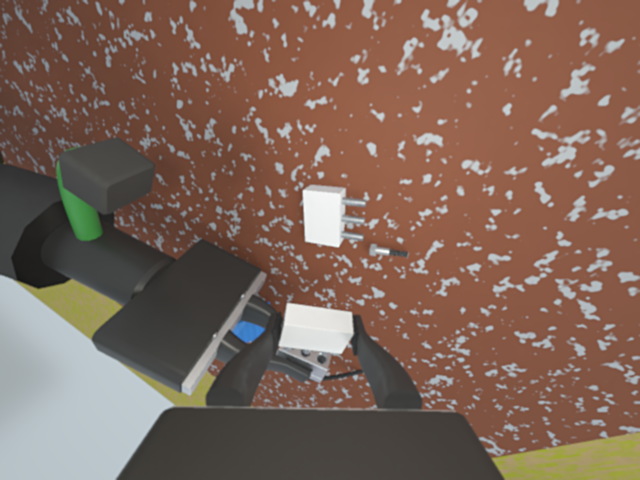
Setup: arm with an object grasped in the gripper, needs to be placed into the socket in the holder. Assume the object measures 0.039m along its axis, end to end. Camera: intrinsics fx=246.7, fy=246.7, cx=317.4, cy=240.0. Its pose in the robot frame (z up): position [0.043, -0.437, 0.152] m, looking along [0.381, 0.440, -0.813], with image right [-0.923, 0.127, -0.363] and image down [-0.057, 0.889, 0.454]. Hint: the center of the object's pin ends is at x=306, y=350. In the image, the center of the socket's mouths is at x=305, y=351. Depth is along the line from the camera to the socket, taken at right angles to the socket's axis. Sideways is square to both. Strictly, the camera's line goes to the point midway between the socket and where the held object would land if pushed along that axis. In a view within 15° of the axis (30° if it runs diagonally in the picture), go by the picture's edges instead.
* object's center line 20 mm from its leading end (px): x=312, y=335
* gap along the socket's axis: 13.2 mm
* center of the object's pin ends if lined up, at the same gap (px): x=309, y=342
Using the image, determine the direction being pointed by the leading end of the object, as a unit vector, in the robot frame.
[0.40, 0.91, -0.11]
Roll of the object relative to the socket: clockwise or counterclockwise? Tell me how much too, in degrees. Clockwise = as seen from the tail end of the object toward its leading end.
17° counterclockwise
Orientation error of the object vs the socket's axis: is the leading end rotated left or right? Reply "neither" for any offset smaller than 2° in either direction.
neither
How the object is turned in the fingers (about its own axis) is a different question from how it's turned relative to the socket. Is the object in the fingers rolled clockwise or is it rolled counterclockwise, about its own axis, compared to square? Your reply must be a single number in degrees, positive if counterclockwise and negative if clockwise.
-1
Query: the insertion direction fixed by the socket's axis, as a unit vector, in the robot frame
[0.40, 0.91, -0.11]
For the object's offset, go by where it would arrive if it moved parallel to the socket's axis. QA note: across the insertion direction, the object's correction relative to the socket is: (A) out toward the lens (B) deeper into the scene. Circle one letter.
B
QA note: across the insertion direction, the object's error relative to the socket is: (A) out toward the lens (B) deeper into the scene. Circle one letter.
A
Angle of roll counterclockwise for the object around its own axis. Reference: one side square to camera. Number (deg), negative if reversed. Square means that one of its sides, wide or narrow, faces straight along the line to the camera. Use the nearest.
19
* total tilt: 0°
